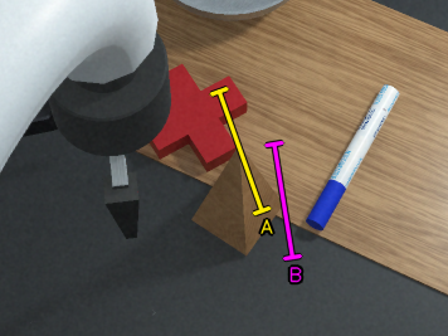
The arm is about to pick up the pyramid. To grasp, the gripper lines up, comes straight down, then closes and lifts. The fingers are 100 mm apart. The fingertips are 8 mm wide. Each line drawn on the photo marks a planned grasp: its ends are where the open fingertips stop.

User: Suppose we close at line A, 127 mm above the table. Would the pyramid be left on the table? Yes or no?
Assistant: No
